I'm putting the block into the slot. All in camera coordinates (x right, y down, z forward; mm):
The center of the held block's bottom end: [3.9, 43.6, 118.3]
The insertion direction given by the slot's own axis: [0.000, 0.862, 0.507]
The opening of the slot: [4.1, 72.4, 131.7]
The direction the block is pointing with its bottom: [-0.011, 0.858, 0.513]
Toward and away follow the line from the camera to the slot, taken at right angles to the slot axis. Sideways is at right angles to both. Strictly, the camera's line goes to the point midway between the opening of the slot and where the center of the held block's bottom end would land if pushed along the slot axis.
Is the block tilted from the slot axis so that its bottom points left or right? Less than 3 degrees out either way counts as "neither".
neither
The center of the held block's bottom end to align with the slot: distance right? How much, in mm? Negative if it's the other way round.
0.4
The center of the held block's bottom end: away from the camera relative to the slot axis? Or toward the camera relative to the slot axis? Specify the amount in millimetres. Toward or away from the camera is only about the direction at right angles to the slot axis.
Away, 3.1 mm
